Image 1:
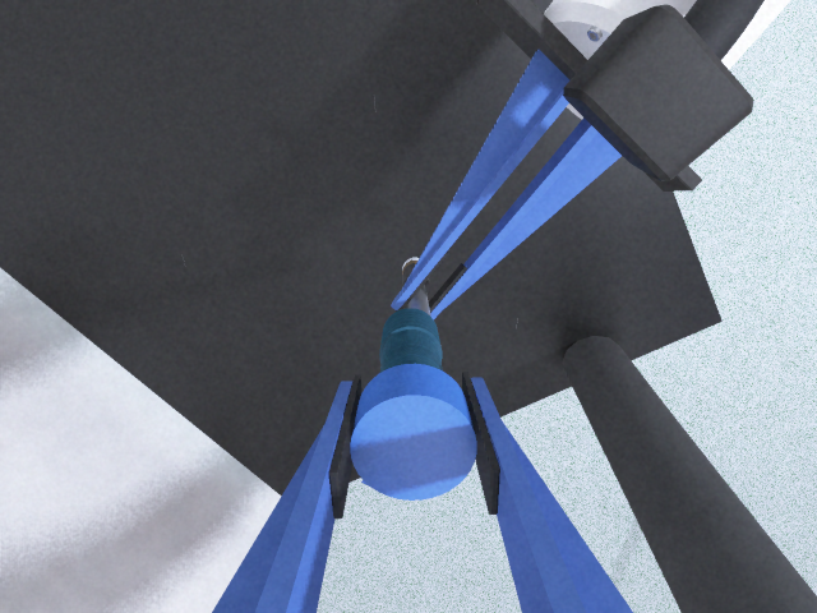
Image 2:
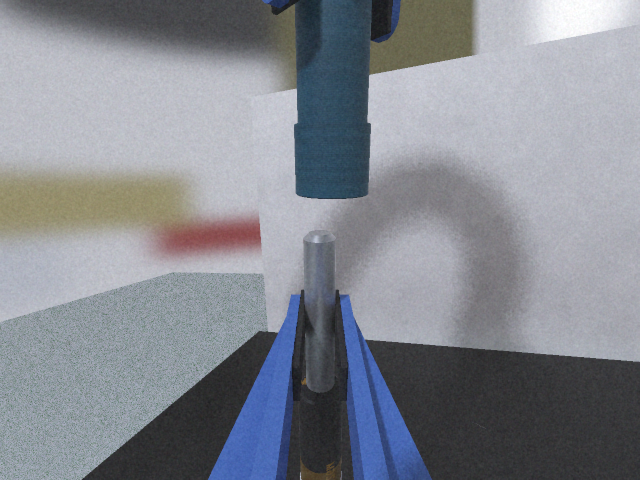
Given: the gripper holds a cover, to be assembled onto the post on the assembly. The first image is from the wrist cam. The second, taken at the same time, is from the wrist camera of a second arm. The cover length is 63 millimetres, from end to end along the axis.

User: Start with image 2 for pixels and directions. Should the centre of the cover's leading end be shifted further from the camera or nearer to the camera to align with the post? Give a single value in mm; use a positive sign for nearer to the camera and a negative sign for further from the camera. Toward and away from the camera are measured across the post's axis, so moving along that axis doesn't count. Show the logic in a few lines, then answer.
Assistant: Image 2: leading end at (331, 194), post at (319, 232)
Image 1: leading end at (410, 333), post at (420, 324)
Let g be the gap along the axis, d the offset away from image 2's camera, and s the offset to the right in image 2
s ≈ 3.5 mm
In image 2 it looks 10.8 mm out along the axis: 0.97 g + 0.26 d - 0.01 s = 10.8
In image 1 it looks -4.0 mm across the axis (right is positive): -0.71 d - 0.7 s = -4.0
Solving: g = 10.6 mm, d = 2.2 mm
Answer: 2.2
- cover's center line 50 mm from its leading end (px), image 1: (412, 414)
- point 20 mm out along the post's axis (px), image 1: (422, 345)
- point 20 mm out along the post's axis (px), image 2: (319, 159)
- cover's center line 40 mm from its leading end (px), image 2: (333, 28)
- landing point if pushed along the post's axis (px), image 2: (331, 230)
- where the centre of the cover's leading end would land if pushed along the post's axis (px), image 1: (409, 323)
